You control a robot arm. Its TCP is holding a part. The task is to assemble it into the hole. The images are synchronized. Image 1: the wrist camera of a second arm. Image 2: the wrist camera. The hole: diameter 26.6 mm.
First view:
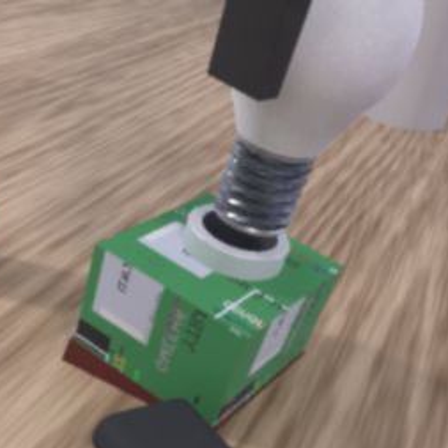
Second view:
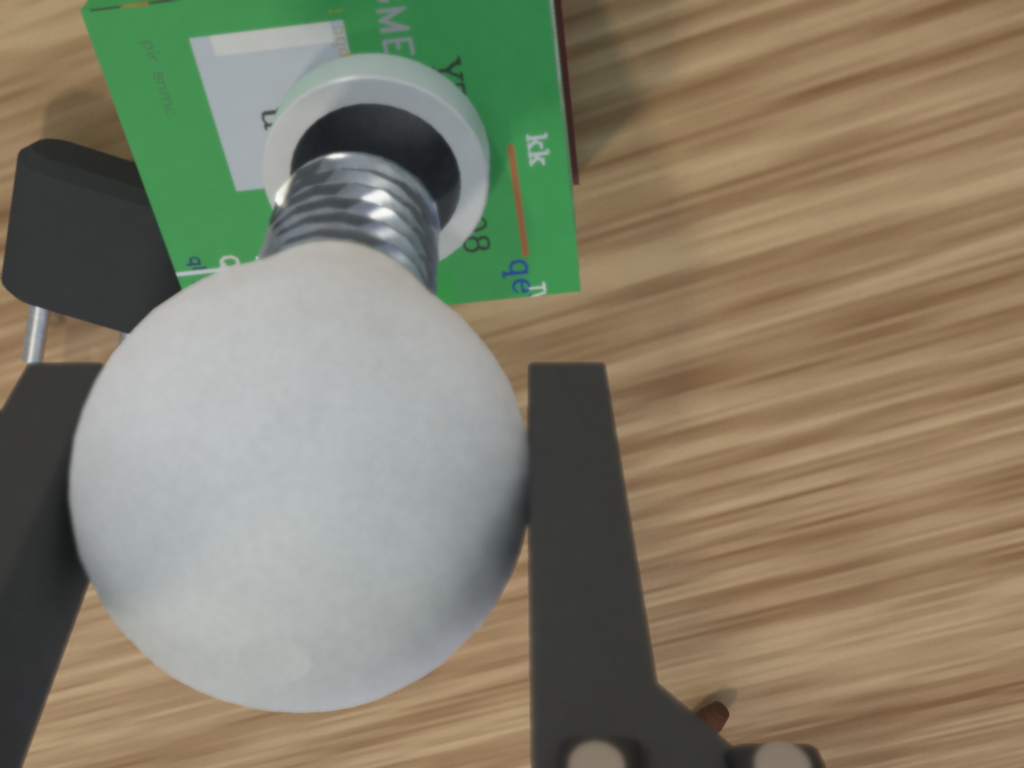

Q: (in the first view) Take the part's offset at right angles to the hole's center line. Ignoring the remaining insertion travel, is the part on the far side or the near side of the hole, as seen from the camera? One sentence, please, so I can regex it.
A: It is on the near side.
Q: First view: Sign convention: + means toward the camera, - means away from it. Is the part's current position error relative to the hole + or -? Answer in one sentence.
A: The error is +.
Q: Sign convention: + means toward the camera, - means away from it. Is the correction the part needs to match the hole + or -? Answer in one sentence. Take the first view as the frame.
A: The correction is -.
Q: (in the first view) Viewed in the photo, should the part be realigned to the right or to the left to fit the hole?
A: Left
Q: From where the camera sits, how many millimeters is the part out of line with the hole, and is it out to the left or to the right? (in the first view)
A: 1.7 mm, to the right
